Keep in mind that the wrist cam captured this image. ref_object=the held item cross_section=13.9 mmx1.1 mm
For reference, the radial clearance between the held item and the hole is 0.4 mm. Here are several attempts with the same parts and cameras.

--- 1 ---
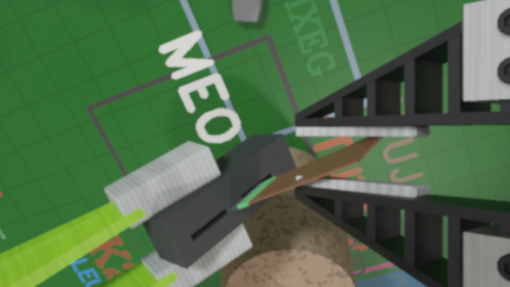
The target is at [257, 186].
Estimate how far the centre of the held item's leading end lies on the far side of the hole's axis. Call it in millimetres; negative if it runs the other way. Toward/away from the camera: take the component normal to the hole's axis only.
-4.7
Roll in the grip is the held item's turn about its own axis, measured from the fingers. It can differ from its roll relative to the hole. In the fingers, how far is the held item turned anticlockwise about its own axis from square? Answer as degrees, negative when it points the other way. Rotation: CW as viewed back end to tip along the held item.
32
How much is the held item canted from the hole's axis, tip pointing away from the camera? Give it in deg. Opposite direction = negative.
12
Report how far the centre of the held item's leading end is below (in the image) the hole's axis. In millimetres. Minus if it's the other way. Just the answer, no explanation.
3.8
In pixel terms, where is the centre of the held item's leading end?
[246, 197]
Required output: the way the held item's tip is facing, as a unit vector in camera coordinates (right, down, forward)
[-0.41, 0.31, 0.86]
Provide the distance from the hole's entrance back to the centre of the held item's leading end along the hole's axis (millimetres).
0.5 mm

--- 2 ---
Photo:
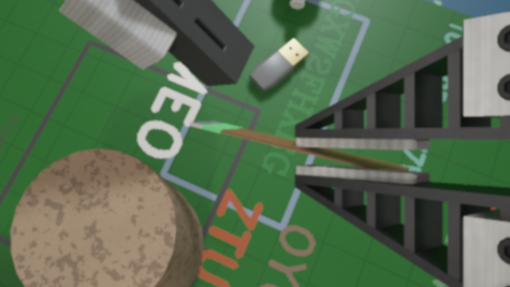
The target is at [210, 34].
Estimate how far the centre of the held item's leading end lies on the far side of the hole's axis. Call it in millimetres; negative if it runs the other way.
-16.3
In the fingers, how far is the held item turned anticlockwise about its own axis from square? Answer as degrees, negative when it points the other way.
2
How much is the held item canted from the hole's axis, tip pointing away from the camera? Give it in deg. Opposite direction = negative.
-18
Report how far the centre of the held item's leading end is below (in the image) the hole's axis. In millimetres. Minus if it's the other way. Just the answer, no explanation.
26.9
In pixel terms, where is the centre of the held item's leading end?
[202, 123]
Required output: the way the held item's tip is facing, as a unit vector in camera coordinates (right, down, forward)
[-0.85, -0.21, 0.49]
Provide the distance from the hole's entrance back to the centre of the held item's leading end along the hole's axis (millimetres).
10.5 mm

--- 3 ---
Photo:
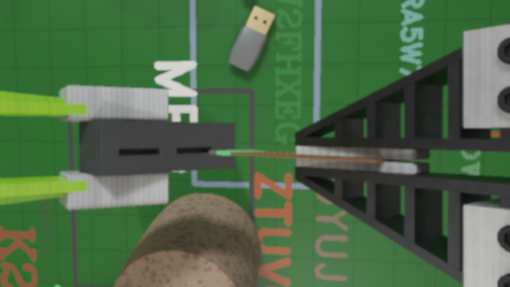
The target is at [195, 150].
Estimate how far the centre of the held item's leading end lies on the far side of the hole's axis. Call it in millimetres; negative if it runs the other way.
0.0
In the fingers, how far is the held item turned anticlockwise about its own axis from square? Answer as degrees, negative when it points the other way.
0
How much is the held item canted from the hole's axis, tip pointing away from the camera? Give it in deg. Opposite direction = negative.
0
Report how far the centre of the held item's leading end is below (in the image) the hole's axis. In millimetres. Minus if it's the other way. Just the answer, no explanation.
0.0
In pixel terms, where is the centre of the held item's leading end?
[225, 151]
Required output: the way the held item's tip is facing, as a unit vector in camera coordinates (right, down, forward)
[-0.62, 0.00, 0.79]
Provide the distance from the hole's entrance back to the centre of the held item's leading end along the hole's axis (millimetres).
15.9 mm

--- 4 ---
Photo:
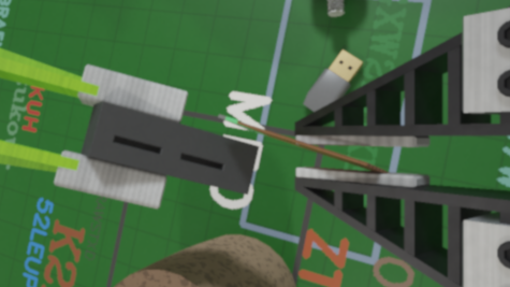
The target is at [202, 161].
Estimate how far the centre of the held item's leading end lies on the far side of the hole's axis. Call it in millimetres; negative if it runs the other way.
9.1
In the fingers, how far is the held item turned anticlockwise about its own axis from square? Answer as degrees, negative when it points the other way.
-17
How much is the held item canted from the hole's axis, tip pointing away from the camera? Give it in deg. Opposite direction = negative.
-11
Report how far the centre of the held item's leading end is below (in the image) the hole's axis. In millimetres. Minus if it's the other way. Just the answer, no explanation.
-12.8
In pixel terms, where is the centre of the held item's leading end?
[235, 122]
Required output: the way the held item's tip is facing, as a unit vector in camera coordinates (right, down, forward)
[-0.53, -0.21, 0.82]
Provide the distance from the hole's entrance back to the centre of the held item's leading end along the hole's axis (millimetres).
3.2 mm

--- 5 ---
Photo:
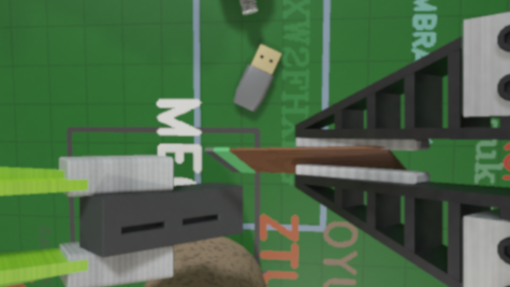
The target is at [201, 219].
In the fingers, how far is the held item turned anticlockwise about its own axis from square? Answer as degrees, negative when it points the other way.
-30
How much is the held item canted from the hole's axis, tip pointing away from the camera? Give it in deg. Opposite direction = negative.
-5
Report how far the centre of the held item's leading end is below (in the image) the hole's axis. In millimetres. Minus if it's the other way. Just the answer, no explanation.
-19.2
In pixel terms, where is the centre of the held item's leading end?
[219, 160]
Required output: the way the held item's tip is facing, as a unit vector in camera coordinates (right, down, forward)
[-0.69, 0.04, 0.73]
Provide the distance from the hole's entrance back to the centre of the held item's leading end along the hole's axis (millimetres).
8.4 mm

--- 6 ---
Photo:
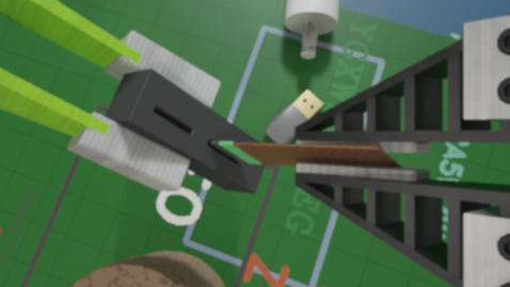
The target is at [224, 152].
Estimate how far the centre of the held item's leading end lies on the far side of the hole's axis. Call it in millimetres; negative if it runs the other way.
0.2
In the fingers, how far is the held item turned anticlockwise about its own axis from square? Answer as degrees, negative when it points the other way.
-26
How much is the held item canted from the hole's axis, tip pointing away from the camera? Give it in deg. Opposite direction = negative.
0
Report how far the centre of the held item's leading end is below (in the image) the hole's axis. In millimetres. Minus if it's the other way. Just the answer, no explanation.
-0.2
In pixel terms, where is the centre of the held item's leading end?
[226, 152]
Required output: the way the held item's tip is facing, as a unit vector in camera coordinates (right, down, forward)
[-0.61, 0.00, 0.79]
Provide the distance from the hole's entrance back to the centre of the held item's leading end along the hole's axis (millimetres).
0.5 mm

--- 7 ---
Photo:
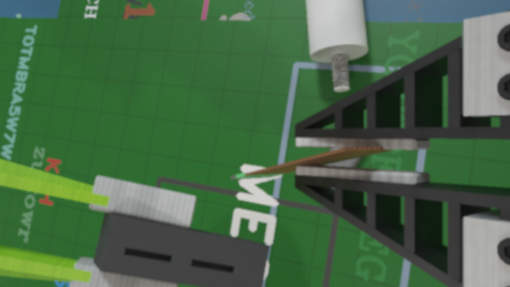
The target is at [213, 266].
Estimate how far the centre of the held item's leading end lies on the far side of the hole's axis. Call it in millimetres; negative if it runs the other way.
4.4
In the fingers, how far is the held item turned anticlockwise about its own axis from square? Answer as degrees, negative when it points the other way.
1
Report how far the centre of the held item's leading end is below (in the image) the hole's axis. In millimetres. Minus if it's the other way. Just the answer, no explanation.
-30.0
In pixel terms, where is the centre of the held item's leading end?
[250, 177]
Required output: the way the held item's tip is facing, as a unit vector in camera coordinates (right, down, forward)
[-0.36, 0.19, 0.91]
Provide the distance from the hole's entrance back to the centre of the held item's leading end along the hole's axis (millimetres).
4.0 mm

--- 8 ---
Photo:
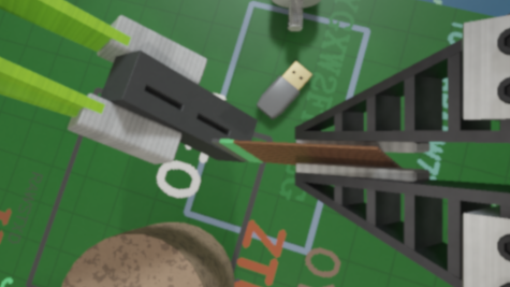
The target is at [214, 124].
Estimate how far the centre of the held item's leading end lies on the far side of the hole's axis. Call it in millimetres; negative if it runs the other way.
-3.5
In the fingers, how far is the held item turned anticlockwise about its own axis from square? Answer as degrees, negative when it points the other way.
-27
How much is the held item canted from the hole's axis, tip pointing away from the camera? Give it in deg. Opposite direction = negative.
1
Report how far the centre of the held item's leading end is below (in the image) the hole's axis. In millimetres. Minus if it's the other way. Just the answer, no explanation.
8.1
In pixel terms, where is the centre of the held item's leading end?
[227, 150]
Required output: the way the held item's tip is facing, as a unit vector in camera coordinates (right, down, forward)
[-0.60, -0.02, 0.80]
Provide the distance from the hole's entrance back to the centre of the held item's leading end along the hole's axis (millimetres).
11.2 mm
